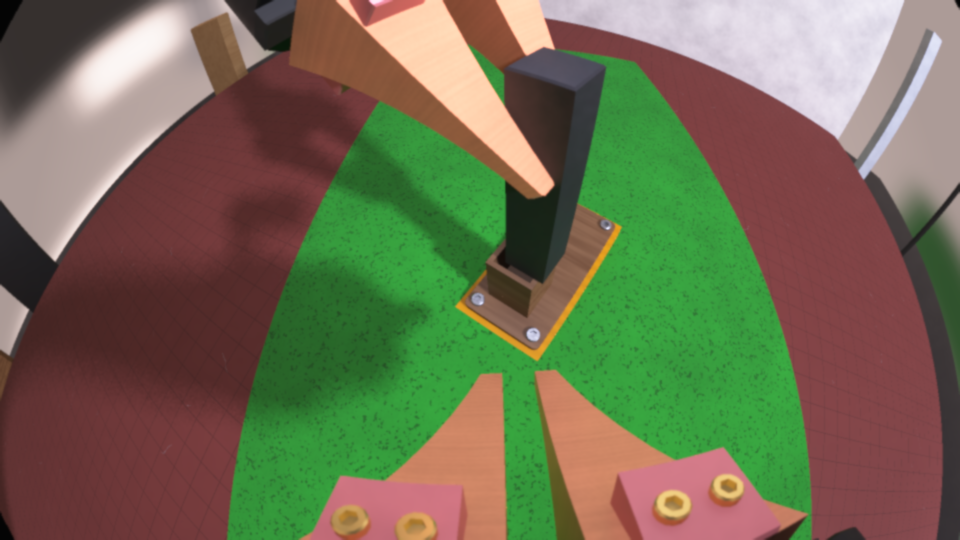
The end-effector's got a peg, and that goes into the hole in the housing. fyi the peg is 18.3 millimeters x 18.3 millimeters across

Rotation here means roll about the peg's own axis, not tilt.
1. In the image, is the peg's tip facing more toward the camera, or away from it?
away
